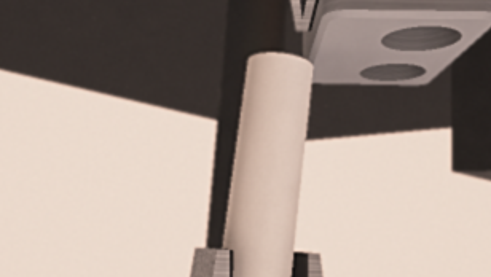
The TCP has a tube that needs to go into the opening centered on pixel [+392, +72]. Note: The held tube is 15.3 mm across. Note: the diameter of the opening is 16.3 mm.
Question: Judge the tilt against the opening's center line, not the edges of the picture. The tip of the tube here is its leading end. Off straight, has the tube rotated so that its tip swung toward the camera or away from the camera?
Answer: Away from the camera
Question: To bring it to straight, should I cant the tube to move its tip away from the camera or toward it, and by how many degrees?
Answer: Tip toward the camera, 3°
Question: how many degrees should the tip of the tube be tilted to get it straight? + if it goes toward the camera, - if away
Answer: +3°
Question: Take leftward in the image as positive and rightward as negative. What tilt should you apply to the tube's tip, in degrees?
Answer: 6°
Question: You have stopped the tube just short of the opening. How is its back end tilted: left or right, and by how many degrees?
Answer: Left, 6°
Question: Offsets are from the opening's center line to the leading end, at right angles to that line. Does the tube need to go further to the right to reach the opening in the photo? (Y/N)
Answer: Y
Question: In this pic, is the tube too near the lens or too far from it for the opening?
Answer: Too near
